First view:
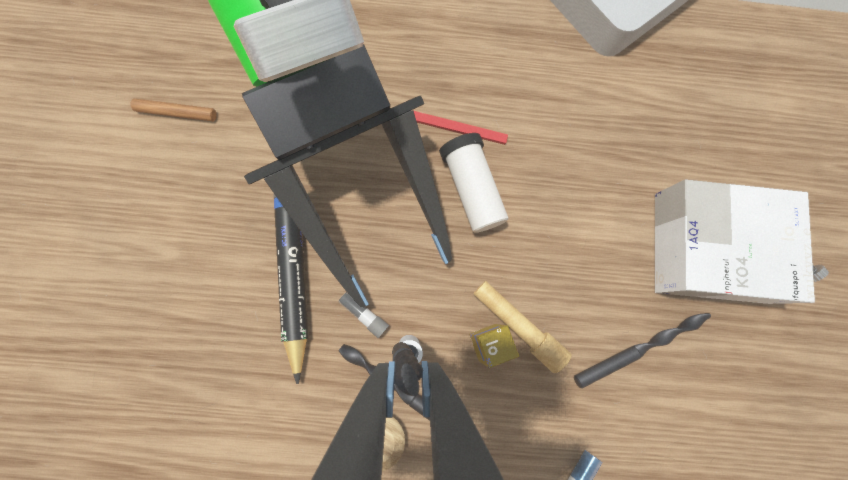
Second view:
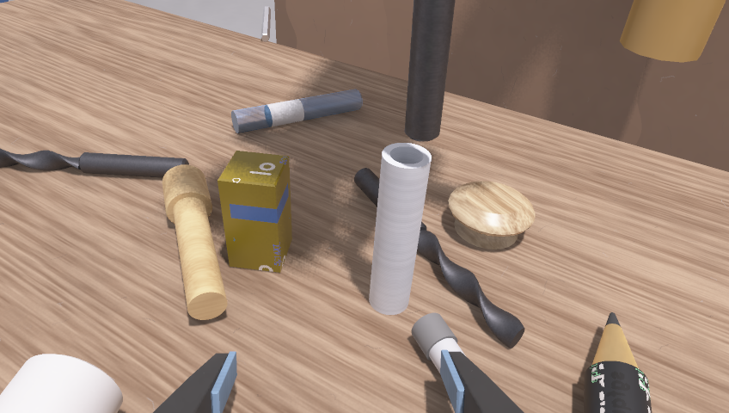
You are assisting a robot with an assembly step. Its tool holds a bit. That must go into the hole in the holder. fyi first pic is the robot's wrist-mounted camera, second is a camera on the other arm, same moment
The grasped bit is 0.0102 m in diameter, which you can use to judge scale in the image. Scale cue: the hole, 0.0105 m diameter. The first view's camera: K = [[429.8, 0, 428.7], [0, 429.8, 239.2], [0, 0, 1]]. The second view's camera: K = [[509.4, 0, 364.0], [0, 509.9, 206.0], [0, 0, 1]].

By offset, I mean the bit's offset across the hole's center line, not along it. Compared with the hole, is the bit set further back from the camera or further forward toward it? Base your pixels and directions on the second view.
Further forward

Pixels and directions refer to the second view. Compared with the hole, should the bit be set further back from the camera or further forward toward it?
Further back

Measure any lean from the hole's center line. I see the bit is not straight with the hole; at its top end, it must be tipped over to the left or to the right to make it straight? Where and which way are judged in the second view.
It must be tipped to the right.

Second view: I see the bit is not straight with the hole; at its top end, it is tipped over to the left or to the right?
It is tipped to the left.

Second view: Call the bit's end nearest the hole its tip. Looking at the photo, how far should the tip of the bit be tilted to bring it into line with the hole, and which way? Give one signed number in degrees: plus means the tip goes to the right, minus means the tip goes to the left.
-2°

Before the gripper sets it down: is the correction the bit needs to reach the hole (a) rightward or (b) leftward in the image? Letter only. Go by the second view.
b

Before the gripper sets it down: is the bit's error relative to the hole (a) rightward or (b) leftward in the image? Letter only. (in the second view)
a

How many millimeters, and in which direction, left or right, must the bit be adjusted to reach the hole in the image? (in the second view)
4 mm, left
